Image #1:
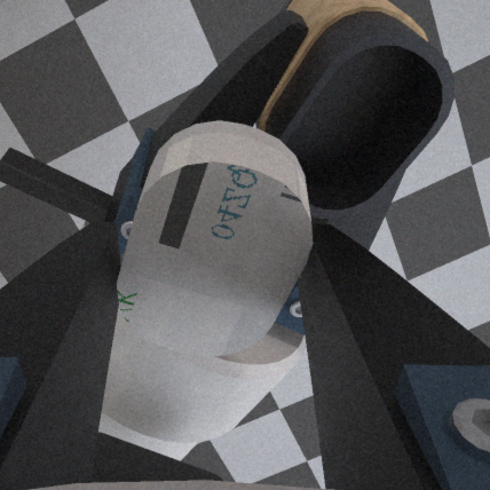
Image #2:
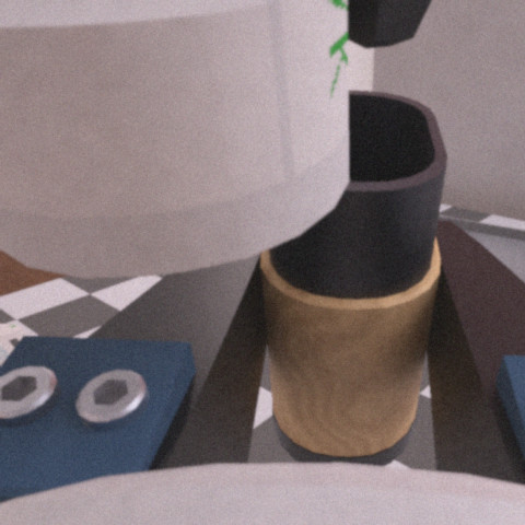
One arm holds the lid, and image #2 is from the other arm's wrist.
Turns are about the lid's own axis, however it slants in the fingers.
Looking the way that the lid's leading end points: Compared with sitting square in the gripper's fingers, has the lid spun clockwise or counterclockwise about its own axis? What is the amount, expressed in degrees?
clockwise, 16.7 degrees

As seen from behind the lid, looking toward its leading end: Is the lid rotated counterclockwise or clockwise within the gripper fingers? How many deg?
clockwise, 16.7 degrees
